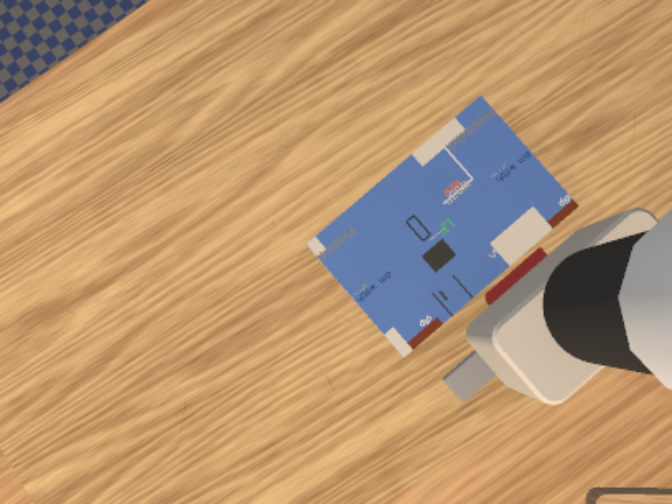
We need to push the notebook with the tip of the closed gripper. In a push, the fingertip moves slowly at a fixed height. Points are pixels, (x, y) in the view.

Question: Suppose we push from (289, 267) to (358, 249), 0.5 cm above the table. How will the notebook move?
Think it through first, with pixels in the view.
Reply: In the view, it goes mostly right.
The center of mass is at (441, 226).
The push's line passes through the center of mass.
Pushing right, through the center of mass, slides it with almost no turn.
Answer: It slides along with almost no turn.
